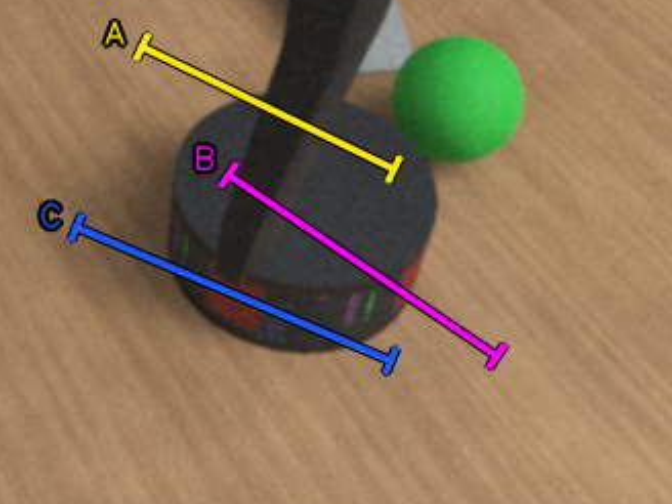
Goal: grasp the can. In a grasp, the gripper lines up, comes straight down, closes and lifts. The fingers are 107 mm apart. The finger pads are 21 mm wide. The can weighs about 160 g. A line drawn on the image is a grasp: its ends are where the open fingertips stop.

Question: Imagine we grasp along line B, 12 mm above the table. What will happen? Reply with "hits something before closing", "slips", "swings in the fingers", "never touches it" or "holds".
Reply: hits something before closing
